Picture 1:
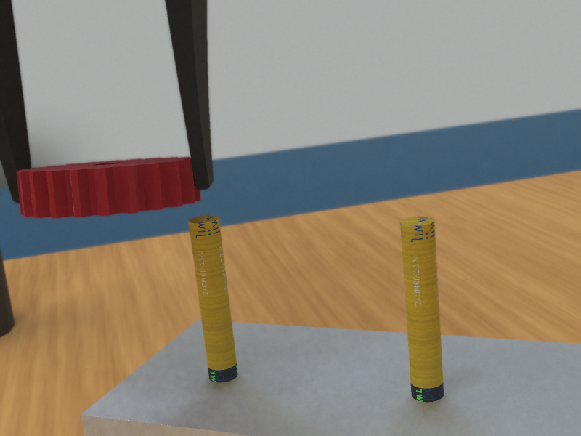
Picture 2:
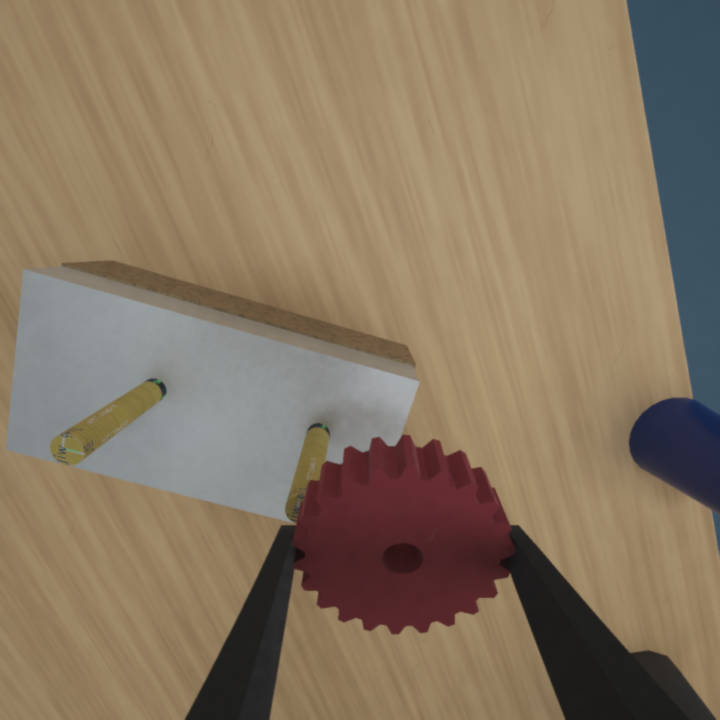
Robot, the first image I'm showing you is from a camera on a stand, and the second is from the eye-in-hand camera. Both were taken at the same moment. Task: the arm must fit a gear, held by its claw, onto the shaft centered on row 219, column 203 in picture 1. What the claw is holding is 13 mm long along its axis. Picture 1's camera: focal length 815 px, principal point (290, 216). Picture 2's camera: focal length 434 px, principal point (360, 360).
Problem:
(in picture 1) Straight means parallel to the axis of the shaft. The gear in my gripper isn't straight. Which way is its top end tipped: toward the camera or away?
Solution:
Away from the camera.

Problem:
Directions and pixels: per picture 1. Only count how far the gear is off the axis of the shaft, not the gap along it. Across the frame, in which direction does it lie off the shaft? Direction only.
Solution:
left

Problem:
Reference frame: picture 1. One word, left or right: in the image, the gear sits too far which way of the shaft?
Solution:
left

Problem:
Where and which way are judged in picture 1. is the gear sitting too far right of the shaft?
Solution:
no

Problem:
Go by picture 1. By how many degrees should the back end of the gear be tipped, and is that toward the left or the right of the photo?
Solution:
3.1°, toward the left.

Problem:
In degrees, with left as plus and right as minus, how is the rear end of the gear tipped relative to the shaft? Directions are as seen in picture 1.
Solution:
-3.1°

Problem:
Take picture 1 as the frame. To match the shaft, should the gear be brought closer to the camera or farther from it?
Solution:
Closer

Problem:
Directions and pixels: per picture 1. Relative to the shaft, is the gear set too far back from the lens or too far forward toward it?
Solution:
Too far back from the lens, 6.4 mm.
